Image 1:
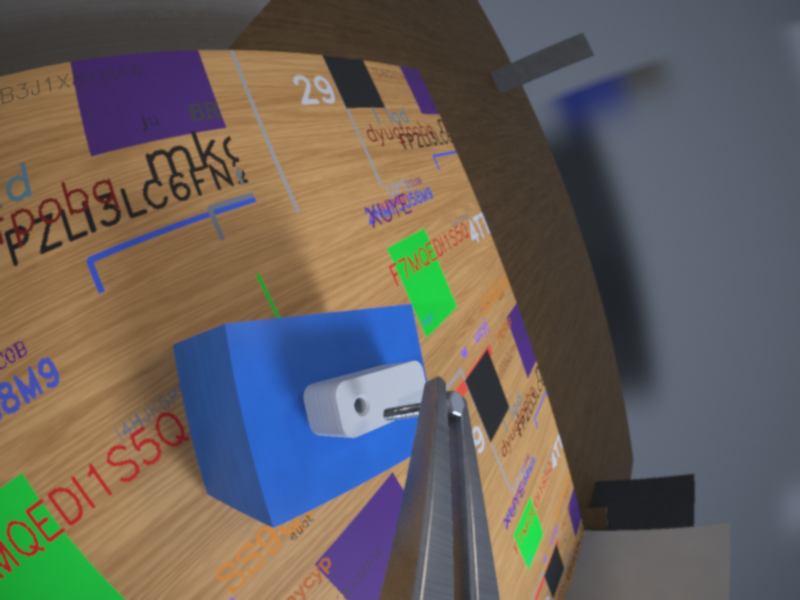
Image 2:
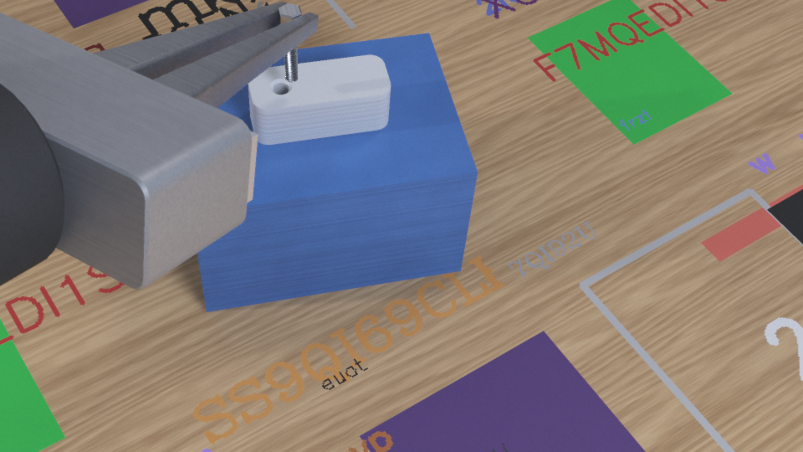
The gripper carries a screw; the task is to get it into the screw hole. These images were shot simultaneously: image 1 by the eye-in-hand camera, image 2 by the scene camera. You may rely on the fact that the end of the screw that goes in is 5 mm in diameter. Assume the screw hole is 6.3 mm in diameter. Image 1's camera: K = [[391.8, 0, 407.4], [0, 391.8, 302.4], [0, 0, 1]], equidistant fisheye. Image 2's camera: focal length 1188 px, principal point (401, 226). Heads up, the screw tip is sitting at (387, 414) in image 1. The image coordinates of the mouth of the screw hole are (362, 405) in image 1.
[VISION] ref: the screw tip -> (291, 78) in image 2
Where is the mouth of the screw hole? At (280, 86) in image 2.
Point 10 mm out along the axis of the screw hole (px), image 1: (380, 404)
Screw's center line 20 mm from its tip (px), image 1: (428, 407)
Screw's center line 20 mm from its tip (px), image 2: (290, 36)
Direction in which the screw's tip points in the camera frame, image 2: [-0.05, 0.68, 0.74]
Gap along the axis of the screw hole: 8.7 mm
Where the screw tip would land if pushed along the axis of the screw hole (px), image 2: (291, 94)
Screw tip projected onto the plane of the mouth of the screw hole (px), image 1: (370, 414)

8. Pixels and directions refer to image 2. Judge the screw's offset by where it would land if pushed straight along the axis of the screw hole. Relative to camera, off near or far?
Near

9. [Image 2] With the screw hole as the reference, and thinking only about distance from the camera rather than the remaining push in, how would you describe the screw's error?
Closer to the camera than the target

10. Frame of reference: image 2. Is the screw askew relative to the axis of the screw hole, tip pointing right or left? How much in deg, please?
0°

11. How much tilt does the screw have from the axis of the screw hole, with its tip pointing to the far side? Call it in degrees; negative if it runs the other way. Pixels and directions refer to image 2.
-6

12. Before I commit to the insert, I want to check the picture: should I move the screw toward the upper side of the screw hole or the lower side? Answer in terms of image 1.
Move it toward the upper side in the picture.

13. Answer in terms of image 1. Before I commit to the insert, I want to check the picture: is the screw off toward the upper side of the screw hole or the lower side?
It's off toward the lower side in the picture.
